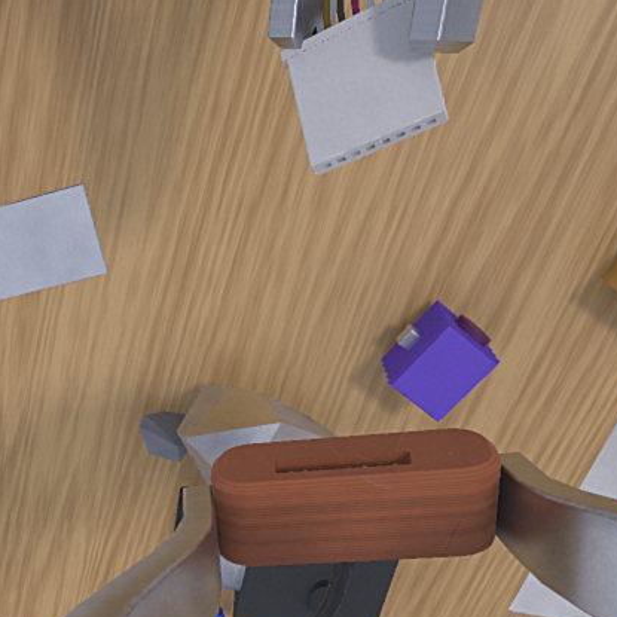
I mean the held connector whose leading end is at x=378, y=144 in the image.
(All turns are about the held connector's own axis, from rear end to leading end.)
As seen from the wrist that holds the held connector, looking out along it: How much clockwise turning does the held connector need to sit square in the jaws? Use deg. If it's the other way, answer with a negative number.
+11
